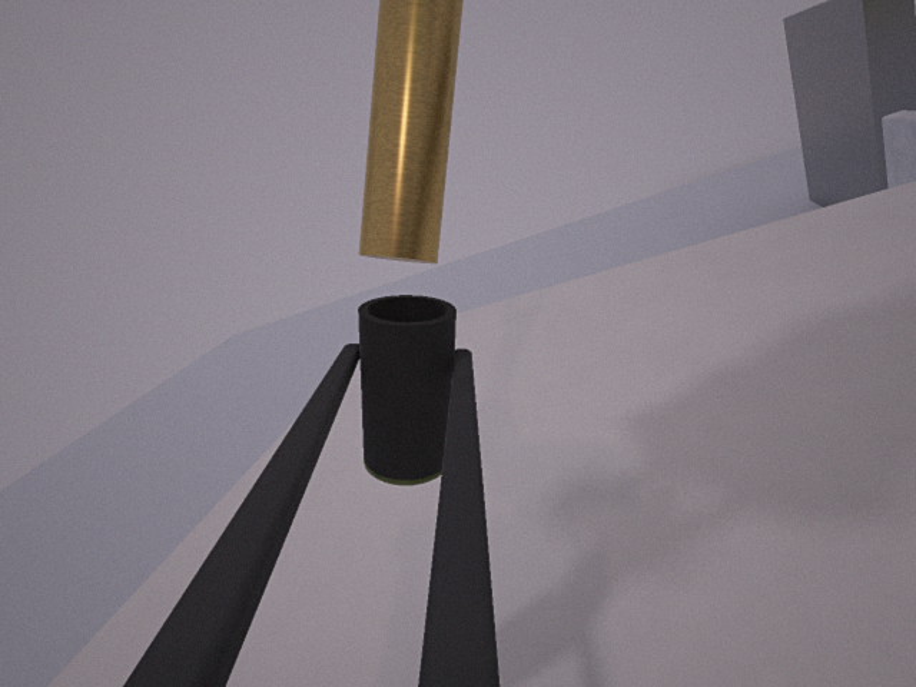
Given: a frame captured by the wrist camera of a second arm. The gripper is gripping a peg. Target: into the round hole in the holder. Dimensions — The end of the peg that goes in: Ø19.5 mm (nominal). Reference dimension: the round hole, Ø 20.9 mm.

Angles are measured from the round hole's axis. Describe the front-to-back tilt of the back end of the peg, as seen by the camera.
Leaning away from the camera

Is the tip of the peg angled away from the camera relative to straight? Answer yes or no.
no

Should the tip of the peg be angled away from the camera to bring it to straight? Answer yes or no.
yes

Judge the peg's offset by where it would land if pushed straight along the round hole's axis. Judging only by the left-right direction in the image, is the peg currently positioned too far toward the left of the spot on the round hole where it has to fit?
Yes

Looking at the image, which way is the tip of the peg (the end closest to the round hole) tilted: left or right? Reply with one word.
left

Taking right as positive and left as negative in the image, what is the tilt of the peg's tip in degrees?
-5°

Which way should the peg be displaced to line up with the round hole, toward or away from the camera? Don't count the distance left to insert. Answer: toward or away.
away
